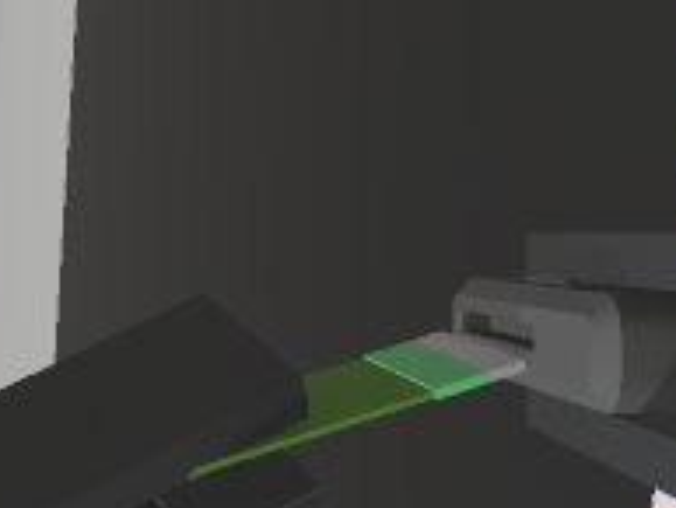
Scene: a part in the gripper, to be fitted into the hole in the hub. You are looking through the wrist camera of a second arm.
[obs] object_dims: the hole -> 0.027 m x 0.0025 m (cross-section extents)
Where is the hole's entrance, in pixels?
(492, 327)
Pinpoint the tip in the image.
(480, 349)
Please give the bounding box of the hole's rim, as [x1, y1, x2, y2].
[459, 309, 532, 349]
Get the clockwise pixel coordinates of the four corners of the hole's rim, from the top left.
(459, 309), (532, 325), (532, 349), (459, 330)
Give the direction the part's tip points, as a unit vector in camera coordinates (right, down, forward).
[0.93, -0.27, 0.24]
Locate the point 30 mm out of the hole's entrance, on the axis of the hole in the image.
(221, 331)
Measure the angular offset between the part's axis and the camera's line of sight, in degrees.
72
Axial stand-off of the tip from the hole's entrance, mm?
1.2 mm
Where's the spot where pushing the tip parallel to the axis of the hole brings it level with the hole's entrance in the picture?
(490, 349)
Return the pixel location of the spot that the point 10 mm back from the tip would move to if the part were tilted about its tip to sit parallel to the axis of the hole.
(392, 350)
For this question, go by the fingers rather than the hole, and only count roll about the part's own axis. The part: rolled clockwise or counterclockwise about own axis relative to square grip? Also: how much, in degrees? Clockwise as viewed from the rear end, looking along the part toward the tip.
28° counterclockwise
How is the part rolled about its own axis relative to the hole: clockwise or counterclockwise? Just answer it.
Clockwise
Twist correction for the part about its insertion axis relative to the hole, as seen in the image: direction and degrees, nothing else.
counterclockwise 3°
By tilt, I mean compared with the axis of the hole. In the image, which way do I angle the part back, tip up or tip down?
Tip down
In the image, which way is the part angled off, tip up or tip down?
Tip up
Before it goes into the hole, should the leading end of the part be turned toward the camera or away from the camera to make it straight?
toward
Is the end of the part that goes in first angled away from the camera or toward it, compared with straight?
away
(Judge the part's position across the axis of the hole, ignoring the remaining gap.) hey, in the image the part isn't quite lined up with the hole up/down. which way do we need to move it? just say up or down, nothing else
up
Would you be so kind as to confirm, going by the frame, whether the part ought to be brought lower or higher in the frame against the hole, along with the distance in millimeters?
Higher, 2.3 mm
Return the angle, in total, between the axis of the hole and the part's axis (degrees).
16
